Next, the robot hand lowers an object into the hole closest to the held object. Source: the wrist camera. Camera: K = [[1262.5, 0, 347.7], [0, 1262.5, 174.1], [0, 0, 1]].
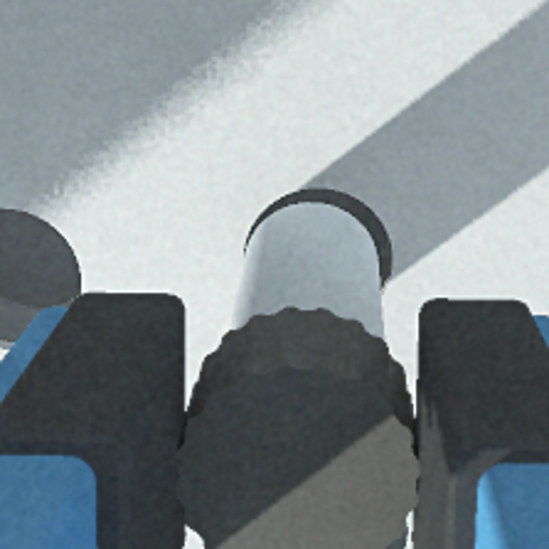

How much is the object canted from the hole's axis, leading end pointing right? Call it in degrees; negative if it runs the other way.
0

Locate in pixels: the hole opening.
[318, 260]

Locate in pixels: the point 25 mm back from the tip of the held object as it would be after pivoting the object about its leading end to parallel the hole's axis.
[306, 331]

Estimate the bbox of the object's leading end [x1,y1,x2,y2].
[251, 206, 371, 319]

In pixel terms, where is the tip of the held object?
[311, 264]

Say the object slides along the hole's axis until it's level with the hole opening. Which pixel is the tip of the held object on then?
[311, 260]

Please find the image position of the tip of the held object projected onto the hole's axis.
[317, 264]

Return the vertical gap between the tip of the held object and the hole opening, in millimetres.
1.8

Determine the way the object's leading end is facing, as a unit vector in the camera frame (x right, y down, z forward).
[-0.01, -0.27, 0.96]

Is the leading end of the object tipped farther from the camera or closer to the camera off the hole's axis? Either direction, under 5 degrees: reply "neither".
neither

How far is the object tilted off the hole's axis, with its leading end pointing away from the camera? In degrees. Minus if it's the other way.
-1

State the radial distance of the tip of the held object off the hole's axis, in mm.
0.9
